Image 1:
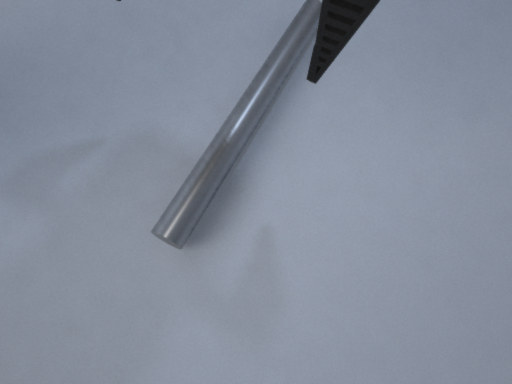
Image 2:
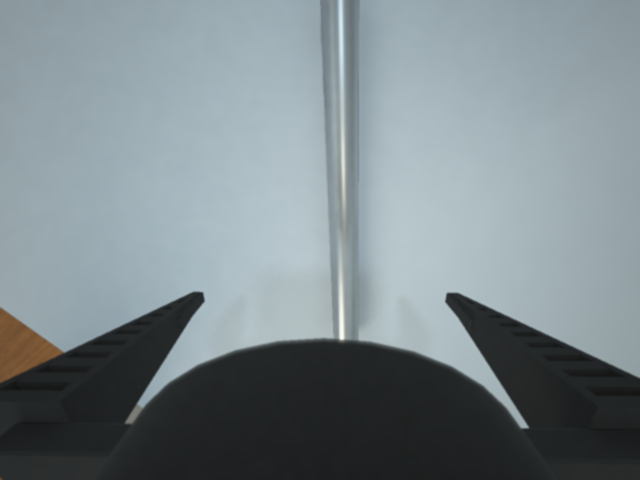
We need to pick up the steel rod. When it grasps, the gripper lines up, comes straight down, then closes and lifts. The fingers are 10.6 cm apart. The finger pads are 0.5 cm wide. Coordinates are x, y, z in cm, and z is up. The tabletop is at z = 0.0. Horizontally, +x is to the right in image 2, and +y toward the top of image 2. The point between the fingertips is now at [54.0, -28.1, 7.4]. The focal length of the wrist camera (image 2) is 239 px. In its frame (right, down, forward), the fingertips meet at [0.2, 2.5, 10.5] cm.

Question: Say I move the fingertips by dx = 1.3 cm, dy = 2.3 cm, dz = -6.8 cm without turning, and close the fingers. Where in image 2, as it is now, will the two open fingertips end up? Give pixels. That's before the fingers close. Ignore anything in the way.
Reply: [264, 212] and [421, 211]

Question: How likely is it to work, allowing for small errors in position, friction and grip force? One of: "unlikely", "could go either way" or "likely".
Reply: likely

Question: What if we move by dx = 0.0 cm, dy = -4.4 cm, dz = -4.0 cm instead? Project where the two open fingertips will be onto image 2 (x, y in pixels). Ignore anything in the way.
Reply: [243, 319] and [404, 320]

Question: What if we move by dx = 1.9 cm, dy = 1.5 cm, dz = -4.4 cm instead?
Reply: [266, 233] and [447, 232]

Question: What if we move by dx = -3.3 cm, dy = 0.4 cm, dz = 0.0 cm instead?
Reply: [128, 288] and [369, 288]

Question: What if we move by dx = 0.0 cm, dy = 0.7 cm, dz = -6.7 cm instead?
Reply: [247, 234] and [400, 234]
